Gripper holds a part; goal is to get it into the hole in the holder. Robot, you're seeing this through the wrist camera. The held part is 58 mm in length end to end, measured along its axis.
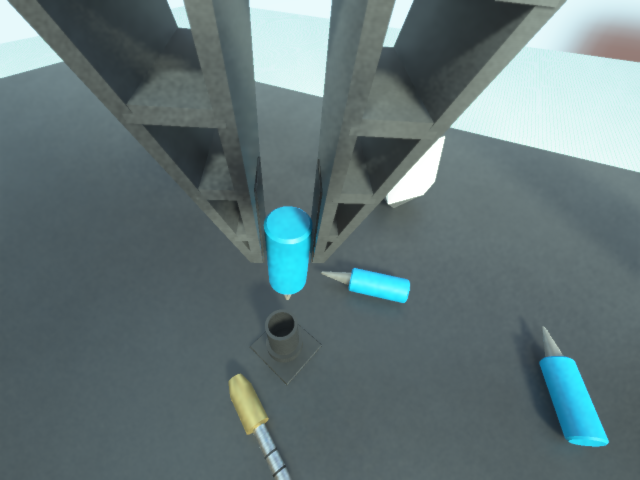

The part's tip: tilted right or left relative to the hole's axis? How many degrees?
Left, 3°
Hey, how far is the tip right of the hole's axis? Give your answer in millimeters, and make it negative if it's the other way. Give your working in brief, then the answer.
Tip at x=287, y=298, hole at x=281, y=324
Gap along the axis ≈ 16.8 mm
Pushed straight in, it lands at x=289, y=314
Its miss has a component of 9.8 px right
Scale that way ≈ 1.94 px/mm
Offset = 9.8 / 1.94 = 5.1 mm
Final answer: 5.1
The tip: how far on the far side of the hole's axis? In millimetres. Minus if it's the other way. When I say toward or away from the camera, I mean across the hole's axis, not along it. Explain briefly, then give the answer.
Tip at x=287, y=298, hole at x=281, y=324
Gap along the axis ≈ 16.8 mm
Pushed straight in, it lands at x=289, y=314
Its miss has a component of 8.0 px away from the camera
Scale that way ≈ 1.77 px/mm
Offset = 8.0 / 1.77 = 4.5 mm
Final answer: 4.5
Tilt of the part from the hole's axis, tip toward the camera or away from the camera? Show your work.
If it were straight, the part would be seen about 30° from end-on
It's seen about 24° from end-on
Its upper end leans 30 - 24 = 6° toward the camera, so its tip points away from the camera
Final answer: Away
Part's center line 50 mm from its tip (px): x=288, y=236
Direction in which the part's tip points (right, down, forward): [-0.10, 0.59, 0.80]
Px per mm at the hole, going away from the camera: 1.8
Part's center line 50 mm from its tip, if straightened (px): x=278, y=226
